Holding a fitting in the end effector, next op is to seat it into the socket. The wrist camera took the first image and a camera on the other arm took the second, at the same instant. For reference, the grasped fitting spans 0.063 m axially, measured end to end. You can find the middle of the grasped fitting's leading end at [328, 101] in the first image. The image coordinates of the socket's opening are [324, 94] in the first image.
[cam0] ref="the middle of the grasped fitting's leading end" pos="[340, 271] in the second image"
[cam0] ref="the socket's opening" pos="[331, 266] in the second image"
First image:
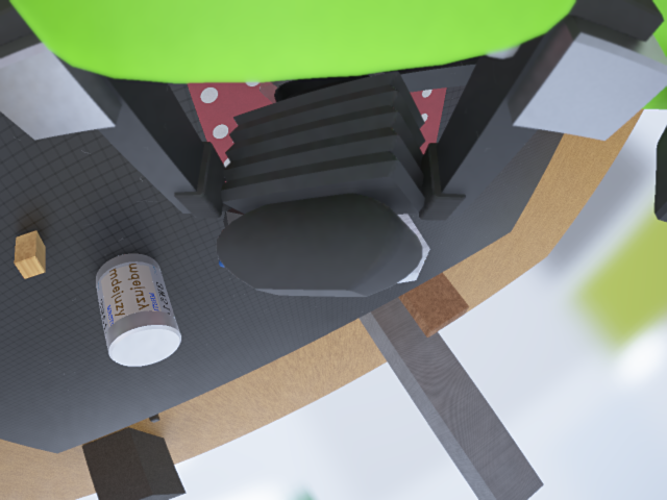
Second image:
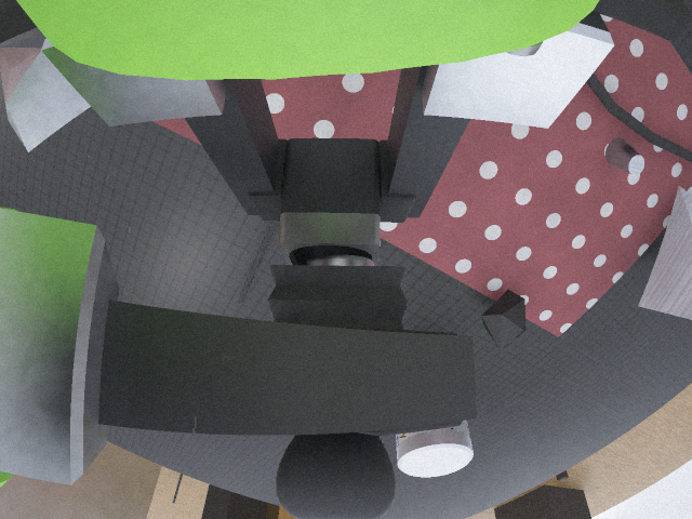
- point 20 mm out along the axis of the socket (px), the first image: [318, 145]
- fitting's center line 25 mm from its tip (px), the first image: [321, 167]
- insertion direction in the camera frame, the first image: [0.08, -0.97, 0.25]
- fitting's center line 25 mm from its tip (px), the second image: [339, 364]
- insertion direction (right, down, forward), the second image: [0.02, -0.96, 0.29]
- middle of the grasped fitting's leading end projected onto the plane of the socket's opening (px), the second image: [340, 266]
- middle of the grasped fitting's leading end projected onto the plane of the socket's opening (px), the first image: [328, 98]
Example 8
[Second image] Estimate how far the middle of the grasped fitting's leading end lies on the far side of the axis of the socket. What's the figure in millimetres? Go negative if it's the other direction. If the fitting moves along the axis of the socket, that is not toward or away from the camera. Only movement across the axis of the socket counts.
-0.2
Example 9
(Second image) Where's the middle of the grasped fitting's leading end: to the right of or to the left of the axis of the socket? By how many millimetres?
2.6 mm right
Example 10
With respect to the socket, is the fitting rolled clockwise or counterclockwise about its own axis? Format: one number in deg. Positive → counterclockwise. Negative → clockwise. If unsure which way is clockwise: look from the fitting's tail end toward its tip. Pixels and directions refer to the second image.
0.2
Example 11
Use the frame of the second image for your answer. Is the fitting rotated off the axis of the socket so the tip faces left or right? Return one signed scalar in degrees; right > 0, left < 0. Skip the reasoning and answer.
-0.4
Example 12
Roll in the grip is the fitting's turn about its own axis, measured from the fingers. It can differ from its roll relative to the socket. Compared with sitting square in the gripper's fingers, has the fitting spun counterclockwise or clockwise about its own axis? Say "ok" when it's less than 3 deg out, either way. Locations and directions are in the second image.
counterclockwise
